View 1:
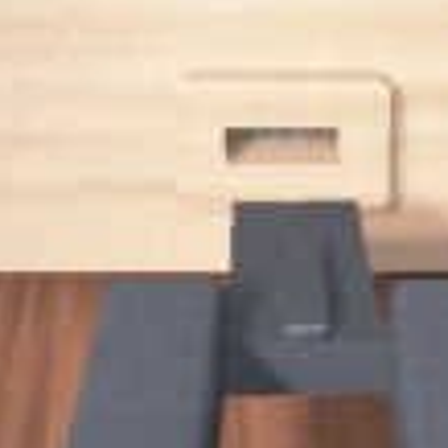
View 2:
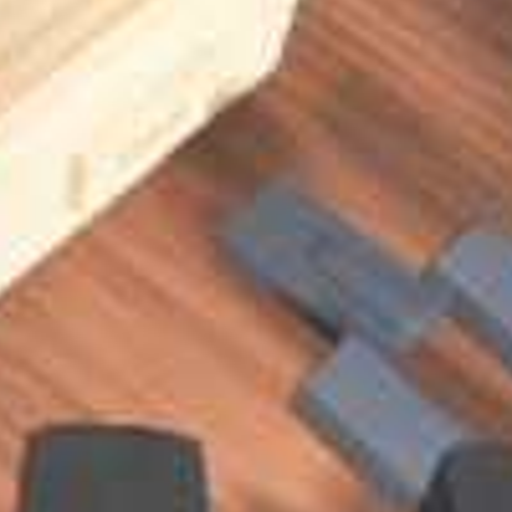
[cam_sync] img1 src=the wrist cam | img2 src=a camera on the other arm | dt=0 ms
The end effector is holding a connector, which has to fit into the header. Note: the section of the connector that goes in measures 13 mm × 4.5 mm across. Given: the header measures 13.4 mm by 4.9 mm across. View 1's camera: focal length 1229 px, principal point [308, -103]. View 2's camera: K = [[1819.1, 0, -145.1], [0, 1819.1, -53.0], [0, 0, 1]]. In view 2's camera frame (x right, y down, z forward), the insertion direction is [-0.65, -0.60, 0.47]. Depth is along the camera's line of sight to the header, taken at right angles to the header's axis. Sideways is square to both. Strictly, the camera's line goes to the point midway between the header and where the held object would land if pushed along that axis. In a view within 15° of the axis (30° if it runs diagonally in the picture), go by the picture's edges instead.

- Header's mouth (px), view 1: [282, 146]
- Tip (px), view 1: [294, 219]
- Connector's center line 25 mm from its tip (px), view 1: [304, 358]
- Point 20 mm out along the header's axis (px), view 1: [278, 242]
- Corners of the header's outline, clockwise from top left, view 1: [224, 127], [340, 127], [339, 165], [225, 165]
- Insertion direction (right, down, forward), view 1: [0.00, -0.29, 0.96]
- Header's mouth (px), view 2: [150, 138]
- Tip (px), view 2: [244, 209]
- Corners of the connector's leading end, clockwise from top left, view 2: [213, 231], [277, 170], [274, 189], [210, 249]
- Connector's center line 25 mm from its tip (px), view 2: [402, 331]
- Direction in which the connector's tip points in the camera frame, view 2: [-0.68, -0.53, 0.51]
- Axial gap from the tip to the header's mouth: 15.6 mm
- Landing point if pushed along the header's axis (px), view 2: [158, 132]
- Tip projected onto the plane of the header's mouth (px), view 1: [296, 146]
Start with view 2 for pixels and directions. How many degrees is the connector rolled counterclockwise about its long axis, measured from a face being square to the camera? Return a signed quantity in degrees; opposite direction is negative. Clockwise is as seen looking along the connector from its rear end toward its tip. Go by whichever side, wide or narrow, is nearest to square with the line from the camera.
-29
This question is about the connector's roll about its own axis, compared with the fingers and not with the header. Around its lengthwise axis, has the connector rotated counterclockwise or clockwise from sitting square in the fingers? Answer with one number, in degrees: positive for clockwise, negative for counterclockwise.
0
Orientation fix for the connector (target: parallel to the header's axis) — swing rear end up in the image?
No
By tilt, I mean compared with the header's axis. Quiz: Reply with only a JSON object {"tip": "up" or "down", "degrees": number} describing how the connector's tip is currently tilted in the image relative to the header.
{"tip": "down", "degrees": 4}
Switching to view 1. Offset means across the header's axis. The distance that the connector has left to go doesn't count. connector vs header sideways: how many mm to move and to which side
1.6 mm, left
